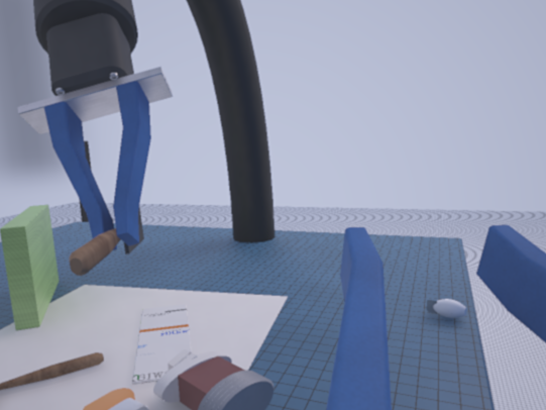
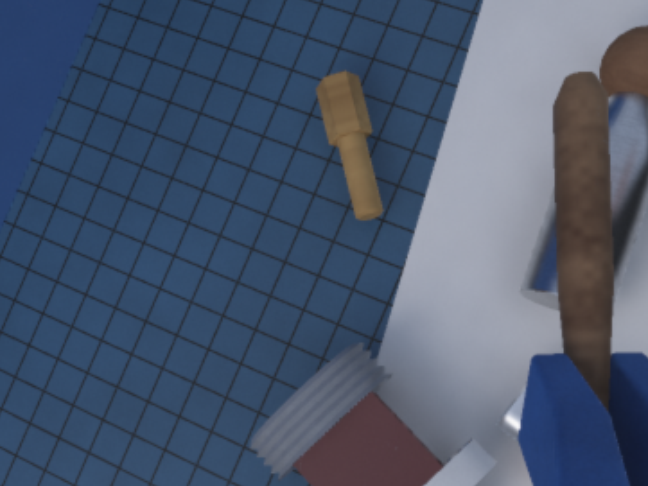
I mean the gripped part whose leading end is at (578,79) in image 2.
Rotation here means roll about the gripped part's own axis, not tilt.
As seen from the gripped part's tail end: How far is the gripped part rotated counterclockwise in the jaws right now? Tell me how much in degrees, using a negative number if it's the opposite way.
10

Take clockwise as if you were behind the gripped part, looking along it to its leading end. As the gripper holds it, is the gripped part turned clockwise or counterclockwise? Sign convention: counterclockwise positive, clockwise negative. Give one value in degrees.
10

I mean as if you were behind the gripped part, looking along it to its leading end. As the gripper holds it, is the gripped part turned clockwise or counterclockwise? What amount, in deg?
10° counterclockwise

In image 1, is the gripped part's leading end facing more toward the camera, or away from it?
Toward

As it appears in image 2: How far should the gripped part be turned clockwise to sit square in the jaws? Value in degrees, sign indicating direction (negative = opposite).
10
